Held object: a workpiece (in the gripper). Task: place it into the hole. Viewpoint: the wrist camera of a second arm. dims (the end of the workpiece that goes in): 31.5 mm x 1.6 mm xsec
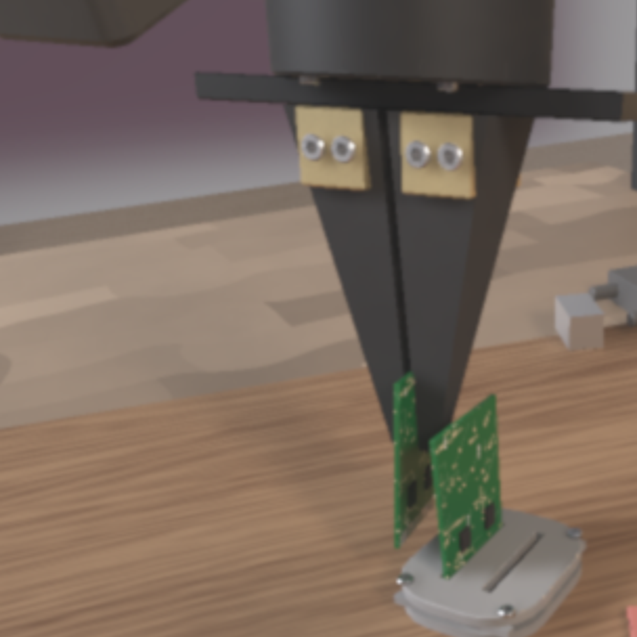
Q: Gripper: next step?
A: Tilt the workpiece's upper end 7° left and 6° towards the camera, pivoting on its lower end. Twist it 14° clockwise, as seen from its upper end. Move the workpiece 28.4 mm right and 19.0 mm towards the camera. Then push it straight in.
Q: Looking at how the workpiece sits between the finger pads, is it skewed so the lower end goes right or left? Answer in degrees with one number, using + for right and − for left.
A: -2
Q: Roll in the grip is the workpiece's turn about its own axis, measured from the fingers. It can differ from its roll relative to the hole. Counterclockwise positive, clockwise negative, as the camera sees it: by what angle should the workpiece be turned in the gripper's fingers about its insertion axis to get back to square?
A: -5°
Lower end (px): (415, 526)
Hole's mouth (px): (514, 560)
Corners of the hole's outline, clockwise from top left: (536, 531), (544, 533), (490, 592), (481, 589)
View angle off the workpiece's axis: 63°
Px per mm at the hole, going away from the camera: 2.0
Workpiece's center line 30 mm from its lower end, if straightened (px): (404, 436)
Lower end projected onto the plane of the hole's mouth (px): (415, 532)
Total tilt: 9°
